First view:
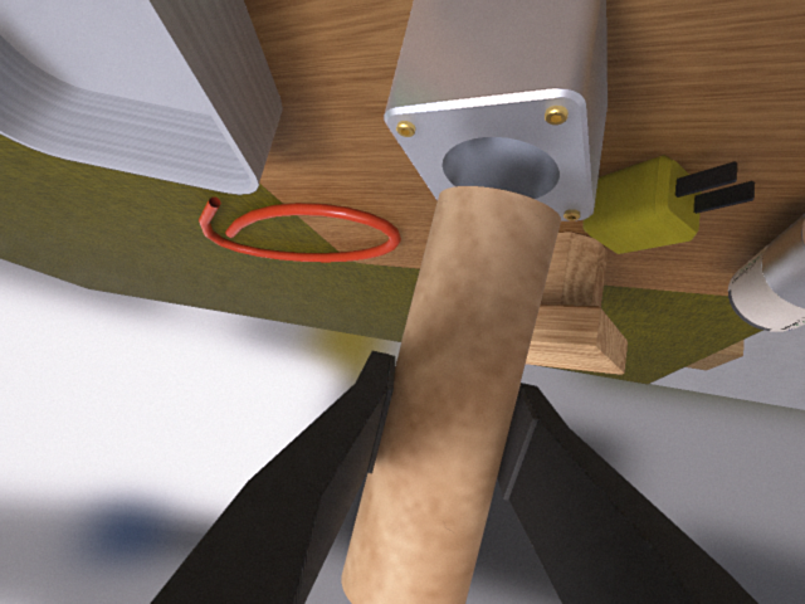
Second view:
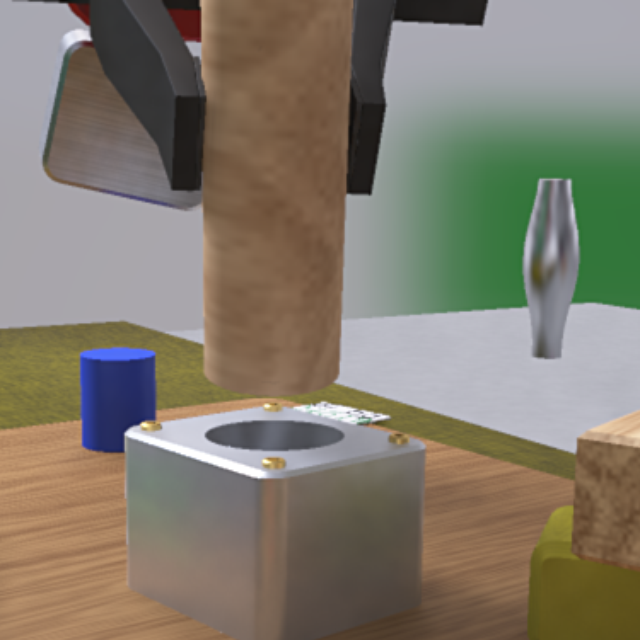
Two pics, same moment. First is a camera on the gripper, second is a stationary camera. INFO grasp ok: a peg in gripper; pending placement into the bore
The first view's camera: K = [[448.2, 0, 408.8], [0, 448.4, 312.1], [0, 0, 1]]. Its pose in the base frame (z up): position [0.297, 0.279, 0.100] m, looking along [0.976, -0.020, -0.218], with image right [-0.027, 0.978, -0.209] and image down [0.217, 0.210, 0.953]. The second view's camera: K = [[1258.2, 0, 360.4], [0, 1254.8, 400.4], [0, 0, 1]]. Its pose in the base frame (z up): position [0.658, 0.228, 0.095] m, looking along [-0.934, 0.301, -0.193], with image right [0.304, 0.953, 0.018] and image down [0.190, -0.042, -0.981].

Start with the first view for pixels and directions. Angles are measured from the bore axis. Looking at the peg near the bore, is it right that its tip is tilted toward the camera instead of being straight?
Yes

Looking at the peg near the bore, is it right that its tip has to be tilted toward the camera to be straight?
No

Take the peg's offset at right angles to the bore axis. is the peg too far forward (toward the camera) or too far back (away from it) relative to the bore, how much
too far forward, 5.5 mm

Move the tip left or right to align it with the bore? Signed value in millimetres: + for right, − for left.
-1.4

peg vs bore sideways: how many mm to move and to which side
1.4 mm, left

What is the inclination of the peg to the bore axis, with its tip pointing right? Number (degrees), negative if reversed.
3.7
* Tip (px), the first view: (498, 210)
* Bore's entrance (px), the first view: (499, 173)
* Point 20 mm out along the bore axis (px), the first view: (485, 244)
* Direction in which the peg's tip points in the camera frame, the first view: [0.25, -0.97, 0.02]
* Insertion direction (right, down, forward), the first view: [0.21, -0.95, 0.22]
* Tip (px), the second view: (272, 370)
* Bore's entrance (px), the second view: (274, 434)
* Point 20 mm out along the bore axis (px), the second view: (275, 342)
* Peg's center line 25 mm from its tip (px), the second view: (273, 259)
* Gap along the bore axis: 13.0 mm
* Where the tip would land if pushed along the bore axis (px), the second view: (271, 428)
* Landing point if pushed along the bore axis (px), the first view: (507, 162)
